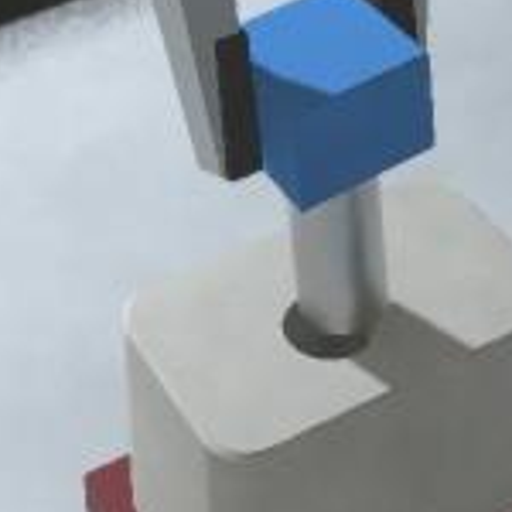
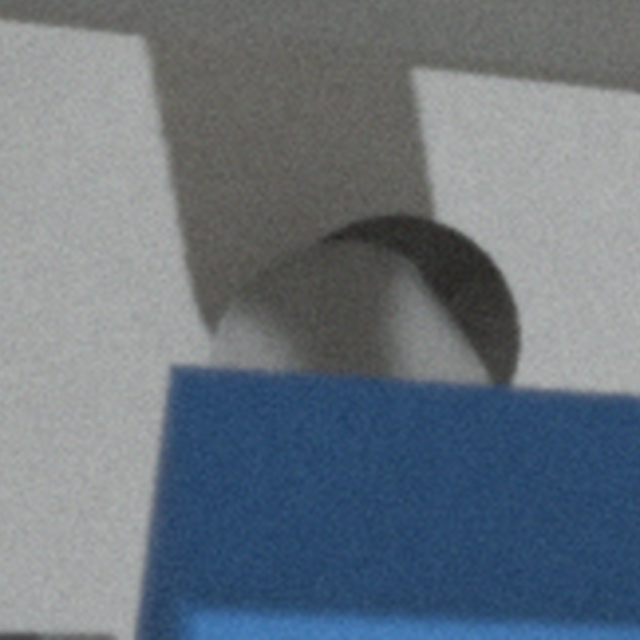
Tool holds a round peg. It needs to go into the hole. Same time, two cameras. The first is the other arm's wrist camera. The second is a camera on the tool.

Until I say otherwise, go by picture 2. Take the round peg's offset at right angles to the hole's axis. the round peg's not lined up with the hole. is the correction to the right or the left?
to the right
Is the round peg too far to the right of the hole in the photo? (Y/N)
N
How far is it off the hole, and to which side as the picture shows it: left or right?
4.4 mm to the left
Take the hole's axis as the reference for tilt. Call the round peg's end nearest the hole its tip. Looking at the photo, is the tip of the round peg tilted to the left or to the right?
To the left.
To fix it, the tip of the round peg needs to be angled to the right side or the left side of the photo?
It needs to be angled to the right side.
